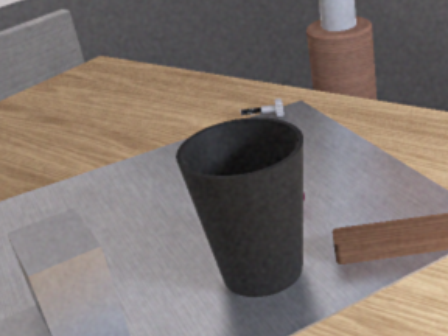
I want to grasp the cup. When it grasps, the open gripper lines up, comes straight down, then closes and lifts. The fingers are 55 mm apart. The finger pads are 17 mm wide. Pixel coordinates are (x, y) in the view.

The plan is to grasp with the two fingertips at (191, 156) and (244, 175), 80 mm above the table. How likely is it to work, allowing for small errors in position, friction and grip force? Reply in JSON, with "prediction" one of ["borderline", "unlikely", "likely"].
{"prediction": "likely"}
